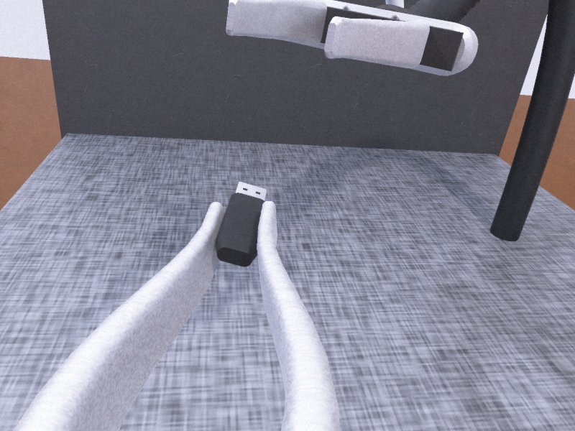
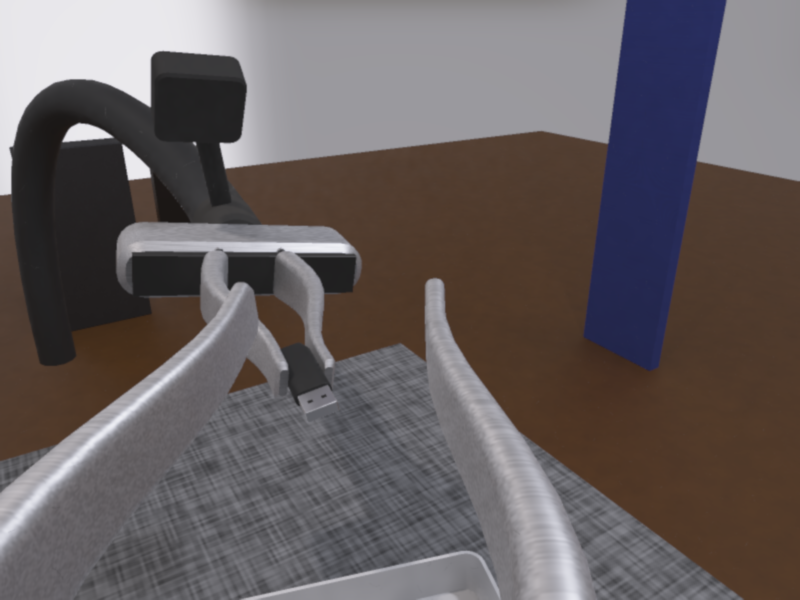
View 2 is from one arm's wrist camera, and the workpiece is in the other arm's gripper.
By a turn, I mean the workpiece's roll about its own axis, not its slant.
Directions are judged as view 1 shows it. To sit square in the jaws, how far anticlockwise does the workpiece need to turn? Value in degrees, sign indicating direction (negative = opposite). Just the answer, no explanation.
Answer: 19

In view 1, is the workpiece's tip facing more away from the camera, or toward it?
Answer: Away

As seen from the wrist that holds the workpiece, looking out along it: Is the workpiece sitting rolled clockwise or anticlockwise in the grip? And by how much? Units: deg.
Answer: 19° clockwise

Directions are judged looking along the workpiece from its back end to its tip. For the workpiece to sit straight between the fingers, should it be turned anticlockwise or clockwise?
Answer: Anticlockwise

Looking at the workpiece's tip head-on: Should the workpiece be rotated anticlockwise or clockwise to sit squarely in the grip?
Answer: Clockwise
